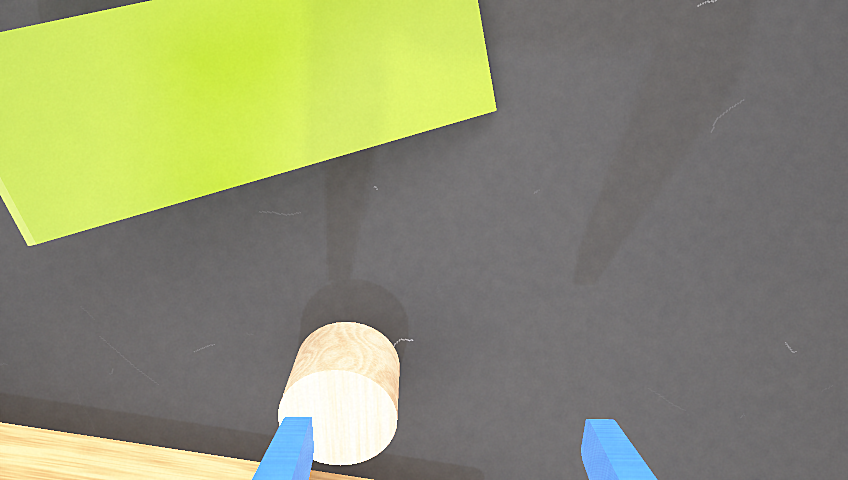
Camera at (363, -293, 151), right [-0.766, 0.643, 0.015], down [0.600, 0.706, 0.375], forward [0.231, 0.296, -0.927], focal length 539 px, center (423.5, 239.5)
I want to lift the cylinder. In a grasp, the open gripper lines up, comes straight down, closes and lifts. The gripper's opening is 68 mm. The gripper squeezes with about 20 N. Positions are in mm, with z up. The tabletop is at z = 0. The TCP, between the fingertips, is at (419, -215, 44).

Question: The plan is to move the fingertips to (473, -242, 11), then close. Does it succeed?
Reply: No.

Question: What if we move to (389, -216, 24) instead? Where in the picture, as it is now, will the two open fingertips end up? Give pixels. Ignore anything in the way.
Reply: (401, 321) and (650, 324)

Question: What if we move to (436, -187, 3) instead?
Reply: (356, 423) and (554, 425)

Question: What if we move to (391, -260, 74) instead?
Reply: (205, 306) and (625, 311)

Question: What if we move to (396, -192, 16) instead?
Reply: (437, 372) and (661, 374)

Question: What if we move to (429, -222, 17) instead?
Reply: (286, 371) and (516, 373)

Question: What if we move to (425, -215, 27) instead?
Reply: (307, 403) and (547, 405)
